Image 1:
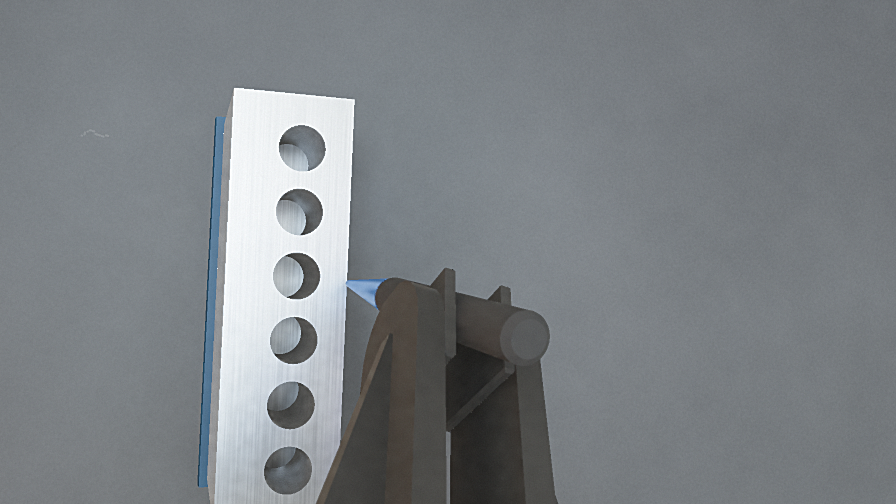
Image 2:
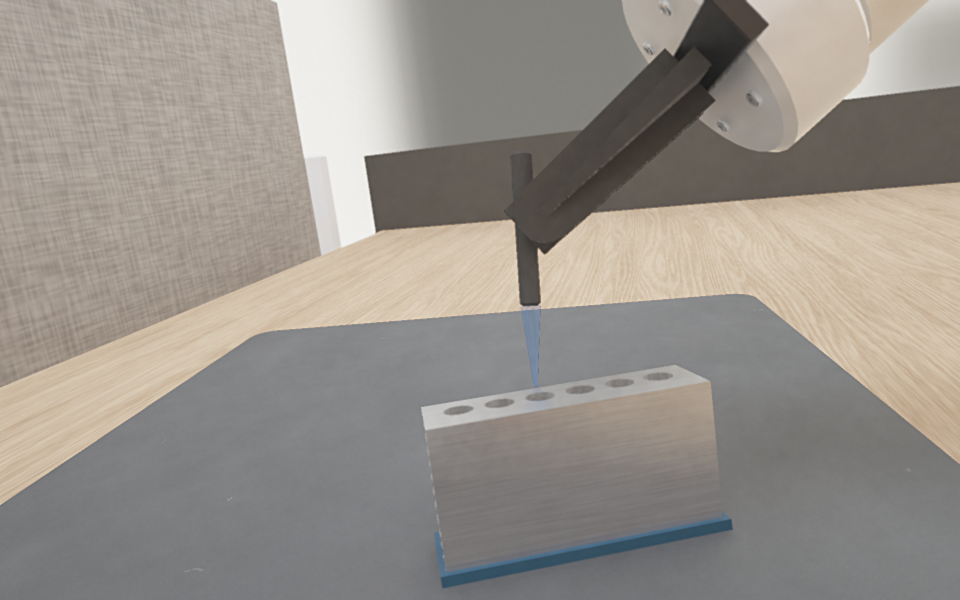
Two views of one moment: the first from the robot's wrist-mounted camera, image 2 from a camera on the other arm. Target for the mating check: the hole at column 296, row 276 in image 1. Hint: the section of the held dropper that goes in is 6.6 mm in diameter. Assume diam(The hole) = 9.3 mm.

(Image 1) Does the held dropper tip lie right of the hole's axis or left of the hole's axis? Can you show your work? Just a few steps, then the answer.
Leading end at (348, 283), hole at (296, 276)
Gap along the axis ≈ 0.5 mm
Pushed straight in, it lands at (348, 283)
Its miss has a component of 51.5 px right
Scale that way ≈ 5.02 px/mm
Offset = 51.5 / 5.02 = 10.3 mm
Final answer: Right

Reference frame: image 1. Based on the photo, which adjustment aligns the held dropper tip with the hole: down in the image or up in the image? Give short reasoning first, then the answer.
Leading end at (348, 283), hole at (296, 276)
Gap along the axis ≈ 0.5 mm
Pushed straight in, it lands at (348, 283)
Its miss has a component of 7.4 px down in the image
Scale that way ≈ 5.03 px/mm
Offset = 7.4 / 5.03 = 1.5 mm
Final answer: Up

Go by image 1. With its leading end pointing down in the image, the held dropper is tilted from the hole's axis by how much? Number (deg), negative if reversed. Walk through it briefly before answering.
Leading end at (348, 283)
50 mm back along its center line: (447, 313)
If it were straight, that would be at (410, 284)
The difference has a component of 30.0 px down in the image
At about 6.79 px/mm, that's 30.0 / 6.79 = 4.4 mm
Its tail end leans asin(4.4 / 50) = 5° that way, so its leading end points up in the image
Final answer: -5

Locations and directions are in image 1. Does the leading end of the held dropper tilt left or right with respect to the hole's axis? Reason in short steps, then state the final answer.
Leading end at (348, 283)
50 mm back along its center line: (447, 313)
If it were straight, that would be at (410, 284)
The difference has a component of 38.2 px right
At about 6.54 px/mm, that's 38.2 / 6.54 = 5.8 mm
Its tail end leans asin(5.8 / 50) = 7° that way, so its leading end points left
Final answer: Left
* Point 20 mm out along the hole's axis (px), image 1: (310, 275)
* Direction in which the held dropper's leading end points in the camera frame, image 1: [-0.39, -0.06, 0.92]
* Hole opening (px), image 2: (540, 396)
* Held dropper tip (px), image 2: (535, 386)
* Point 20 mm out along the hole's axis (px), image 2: (532, 332)
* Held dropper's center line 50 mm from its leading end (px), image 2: (525, 231)
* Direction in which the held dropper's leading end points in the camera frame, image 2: [0.06, 1.00, -0.01]
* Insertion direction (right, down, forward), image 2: [0.13, 0.98, 0.12]
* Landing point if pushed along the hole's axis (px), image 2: (535, 387)
